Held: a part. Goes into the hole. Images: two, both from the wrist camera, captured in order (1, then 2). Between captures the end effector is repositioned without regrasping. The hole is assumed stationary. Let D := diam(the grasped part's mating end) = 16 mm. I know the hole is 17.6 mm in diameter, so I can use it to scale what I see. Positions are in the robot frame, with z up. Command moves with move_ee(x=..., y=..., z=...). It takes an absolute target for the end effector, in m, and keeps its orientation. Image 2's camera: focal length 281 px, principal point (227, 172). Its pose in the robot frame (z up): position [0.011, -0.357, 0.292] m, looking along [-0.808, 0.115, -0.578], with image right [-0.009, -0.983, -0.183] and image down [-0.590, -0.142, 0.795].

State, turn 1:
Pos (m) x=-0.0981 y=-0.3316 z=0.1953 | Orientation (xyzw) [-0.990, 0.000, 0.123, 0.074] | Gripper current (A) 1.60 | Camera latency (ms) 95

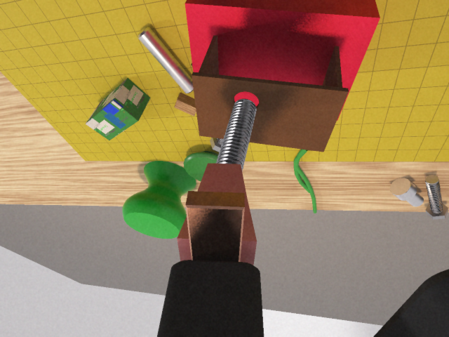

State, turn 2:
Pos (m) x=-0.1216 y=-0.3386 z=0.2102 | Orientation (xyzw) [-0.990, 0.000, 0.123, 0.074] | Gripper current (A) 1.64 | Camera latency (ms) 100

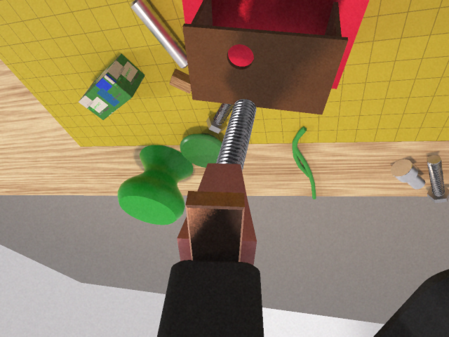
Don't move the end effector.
move_ee(x=-0.1216, y=-0.3386, z=0.2102)
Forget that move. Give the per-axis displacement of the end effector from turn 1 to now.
x=-0.0235 y=-0.0070 z=0.0149
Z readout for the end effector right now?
0.2102 m
